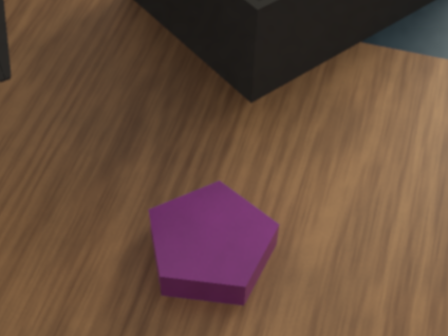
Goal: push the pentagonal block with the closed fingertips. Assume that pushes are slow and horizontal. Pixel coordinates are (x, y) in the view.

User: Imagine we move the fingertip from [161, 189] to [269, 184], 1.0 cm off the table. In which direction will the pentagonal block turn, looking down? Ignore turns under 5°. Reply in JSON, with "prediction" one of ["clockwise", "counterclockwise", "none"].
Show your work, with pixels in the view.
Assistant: In the view, it goes mostly right.
The center of mass is at [210, 244]. Projected to the push's height, it's at [210, 239].
The push's line passes above the center of mass.
Pushing right, above the center of mass, turns it clockwise.
Answer: {"prediction": "clockwise"}
